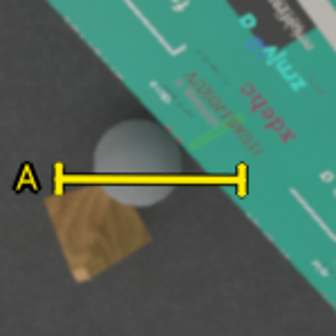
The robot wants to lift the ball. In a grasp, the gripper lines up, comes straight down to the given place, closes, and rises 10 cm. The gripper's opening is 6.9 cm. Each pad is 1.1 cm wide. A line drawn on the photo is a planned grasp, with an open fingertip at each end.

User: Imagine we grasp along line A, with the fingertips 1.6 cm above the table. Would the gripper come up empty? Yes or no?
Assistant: No
